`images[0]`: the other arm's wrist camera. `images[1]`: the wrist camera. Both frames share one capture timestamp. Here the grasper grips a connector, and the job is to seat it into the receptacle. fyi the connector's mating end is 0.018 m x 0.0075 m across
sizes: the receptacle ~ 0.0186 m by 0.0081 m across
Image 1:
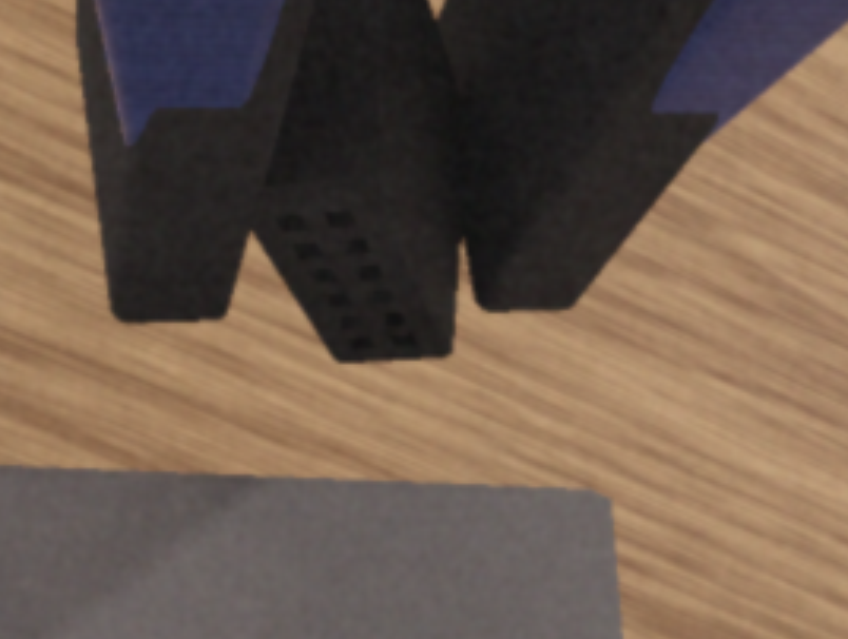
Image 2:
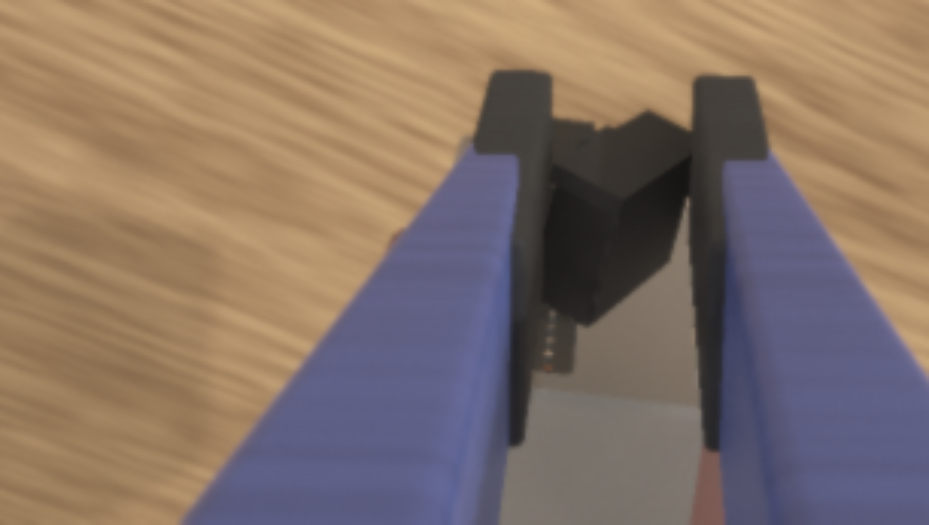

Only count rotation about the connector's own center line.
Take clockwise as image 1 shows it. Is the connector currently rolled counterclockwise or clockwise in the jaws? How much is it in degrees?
counterclockwise, 29°

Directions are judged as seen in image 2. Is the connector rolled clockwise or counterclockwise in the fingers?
clockwise
